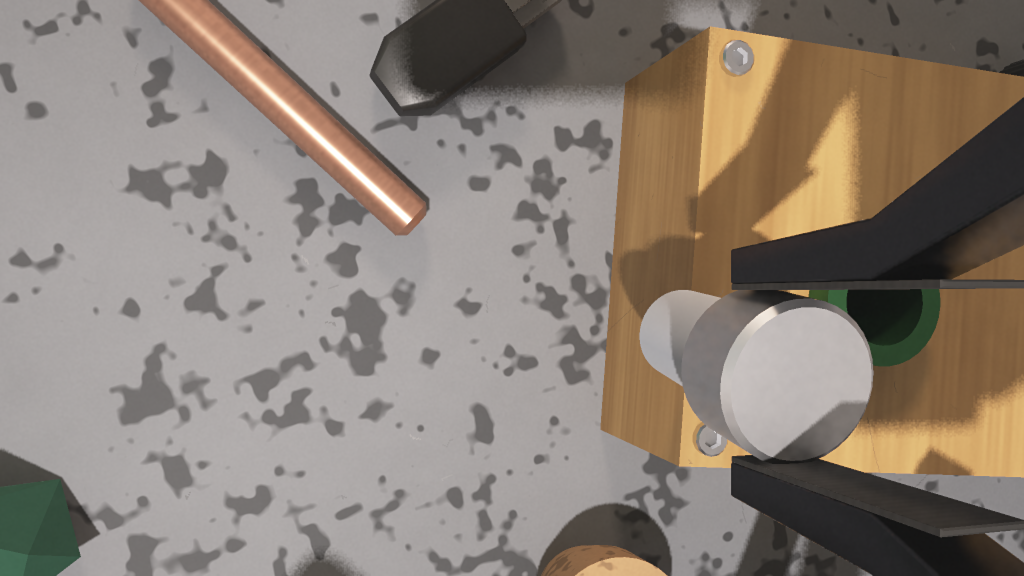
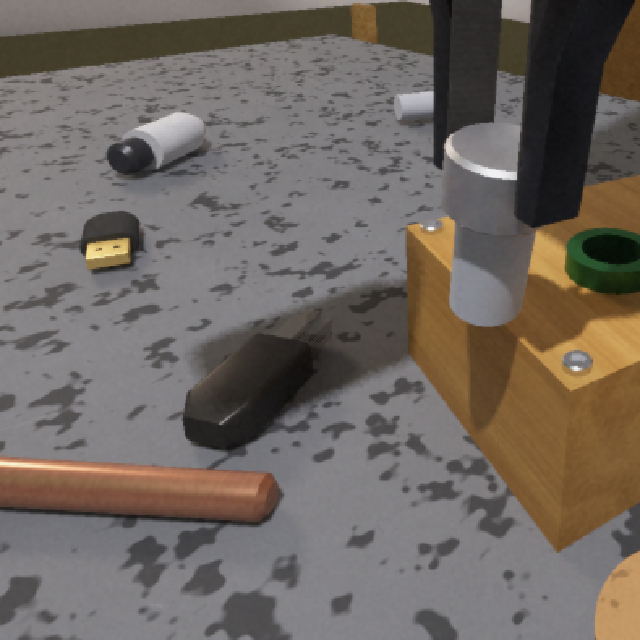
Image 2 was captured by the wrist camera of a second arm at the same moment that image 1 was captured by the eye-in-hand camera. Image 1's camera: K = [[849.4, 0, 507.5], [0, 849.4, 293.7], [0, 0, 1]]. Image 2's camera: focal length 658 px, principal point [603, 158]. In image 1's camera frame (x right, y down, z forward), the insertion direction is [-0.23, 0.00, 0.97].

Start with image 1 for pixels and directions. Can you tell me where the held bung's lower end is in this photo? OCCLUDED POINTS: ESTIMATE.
[680, 333]
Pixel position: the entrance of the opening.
[885, 301]
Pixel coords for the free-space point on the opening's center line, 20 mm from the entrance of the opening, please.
[964, 303]
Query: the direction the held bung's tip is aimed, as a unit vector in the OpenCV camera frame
[-0.23, -0.14, 0.96]
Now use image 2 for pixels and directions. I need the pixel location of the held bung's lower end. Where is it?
[486, 302]
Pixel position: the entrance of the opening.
[612, 248]
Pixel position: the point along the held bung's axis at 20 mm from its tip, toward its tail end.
[496, 223]
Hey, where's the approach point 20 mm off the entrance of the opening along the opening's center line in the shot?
[619, 178]
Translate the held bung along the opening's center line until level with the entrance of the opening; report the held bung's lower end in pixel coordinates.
[485, 310]
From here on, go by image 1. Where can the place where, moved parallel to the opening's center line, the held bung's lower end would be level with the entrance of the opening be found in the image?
[675, 332]
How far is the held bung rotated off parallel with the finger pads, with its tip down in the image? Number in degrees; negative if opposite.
-8
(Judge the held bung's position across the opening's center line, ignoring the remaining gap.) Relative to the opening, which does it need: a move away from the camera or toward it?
away
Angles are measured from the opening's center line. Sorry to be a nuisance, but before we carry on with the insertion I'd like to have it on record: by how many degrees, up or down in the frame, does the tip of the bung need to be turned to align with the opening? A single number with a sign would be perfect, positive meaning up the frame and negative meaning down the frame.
-8°
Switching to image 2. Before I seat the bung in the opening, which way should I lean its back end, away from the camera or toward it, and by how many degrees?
Away from the camera, by 6 degrees.
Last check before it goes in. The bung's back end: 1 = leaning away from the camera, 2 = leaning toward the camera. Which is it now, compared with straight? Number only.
2
